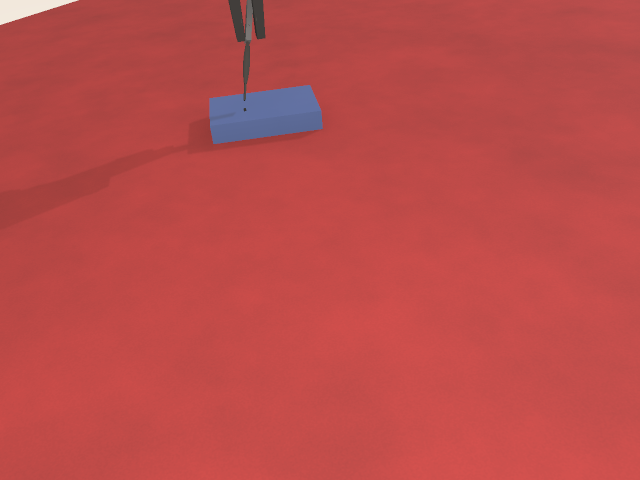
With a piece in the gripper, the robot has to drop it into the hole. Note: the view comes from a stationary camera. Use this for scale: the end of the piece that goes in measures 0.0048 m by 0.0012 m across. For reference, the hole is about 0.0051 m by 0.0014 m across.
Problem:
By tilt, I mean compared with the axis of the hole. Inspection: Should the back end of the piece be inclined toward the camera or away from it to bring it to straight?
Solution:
The back end should be inclined 28.2° toward the camera.
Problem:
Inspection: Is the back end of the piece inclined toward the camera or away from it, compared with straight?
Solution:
The back end is inclined 28.2° away from the camera.
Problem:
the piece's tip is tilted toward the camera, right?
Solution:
yes
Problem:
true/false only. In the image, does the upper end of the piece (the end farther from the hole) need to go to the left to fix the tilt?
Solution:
true
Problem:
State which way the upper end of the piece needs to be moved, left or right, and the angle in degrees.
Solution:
Left, 12.1 degrees
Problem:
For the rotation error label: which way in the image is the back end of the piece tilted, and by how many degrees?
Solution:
Right, 12.1°
